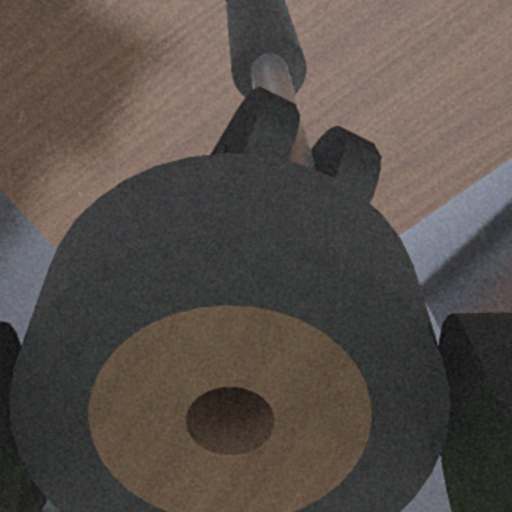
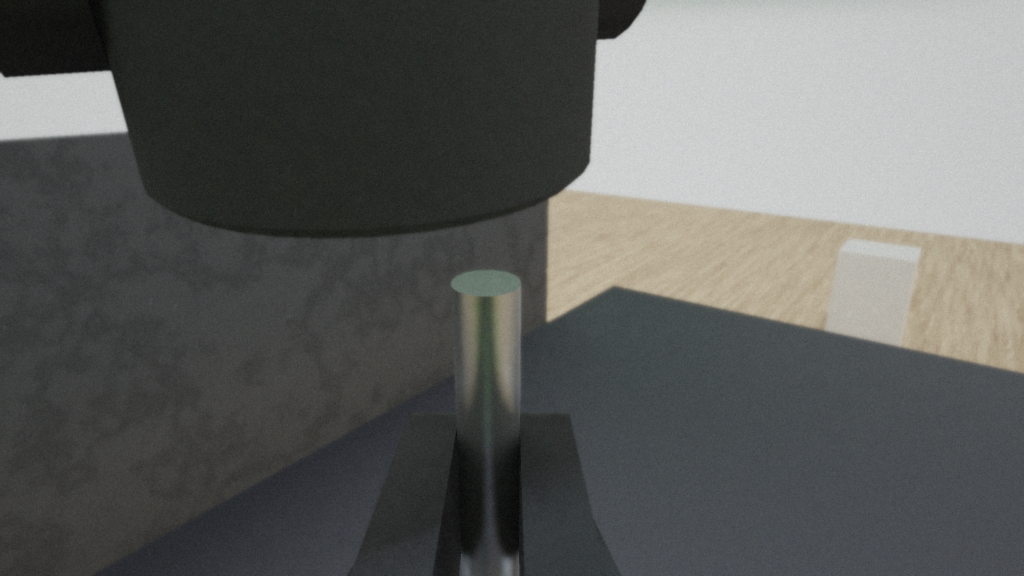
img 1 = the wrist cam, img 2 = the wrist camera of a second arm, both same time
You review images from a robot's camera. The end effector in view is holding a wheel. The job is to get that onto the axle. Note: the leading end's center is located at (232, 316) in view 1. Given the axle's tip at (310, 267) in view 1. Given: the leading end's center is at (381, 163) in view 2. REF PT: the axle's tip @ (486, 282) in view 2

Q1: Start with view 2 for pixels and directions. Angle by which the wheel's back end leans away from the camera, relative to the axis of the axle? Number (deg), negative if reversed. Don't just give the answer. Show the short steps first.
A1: Leading end at (381, 163)
10 mm back along its center line: (366, 17)
If it were straight, that would be at (369, 17)
The difference has a component of 0.9 px toward the camera
At about 1.34 px/mm, that's 0.9 / 1.34 = 0.7 mm
Its back end leans asin(0.7 / 10) = 4° that way, so its leading end points away from the camera
=> -4
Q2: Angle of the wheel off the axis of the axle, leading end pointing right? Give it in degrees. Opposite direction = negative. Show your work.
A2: Leading end at (381, 163)
10 mm back along its center line: (366, 17)
If it were straight, that would be at (369, 17)
The difference has a component of 2.0 px left
At about 15.0 px/mm, that's 2.0 / 15.0 = 0.1 mm
Its back end leans asin(0.1 / 10) = 1° that way, so its leading end points right
=> 1
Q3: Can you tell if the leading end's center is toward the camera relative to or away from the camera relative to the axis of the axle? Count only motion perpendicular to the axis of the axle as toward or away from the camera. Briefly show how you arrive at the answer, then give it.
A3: View 2: leading end at (381, 163), axle at (486, 282)
View 1: leading end at (232, 316), axle at (310, 267)
Let g be the gap along the axis, d the offset away from view 2's camera, and s the offset to the right in view 2
s ≈ -7.8 mm
In view 2 it looks 9.0 mm out along the axis: 0.92 g + 0.38 d + 0.03 s = 9.0
In view 1 it looks 2.6 mm out along the axis: 0.52 g - 0.72 d + 0.47 s = 2.6
Solving: g = 10.5 mm, d = -1.1 mm
=> Toward
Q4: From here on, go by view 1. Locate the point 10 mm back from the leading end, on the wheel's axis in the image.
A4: (230, 400)
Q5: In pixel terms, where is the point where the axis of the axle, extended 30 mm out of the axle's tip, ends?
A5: (360, 508)
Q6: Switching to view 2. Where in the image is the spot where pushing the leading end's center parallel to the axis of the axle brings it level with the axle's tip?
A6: (391, 292)
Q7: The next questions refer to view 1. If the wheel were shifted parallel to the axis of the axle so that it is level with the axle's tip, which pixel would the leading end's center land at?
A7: (229, 253)
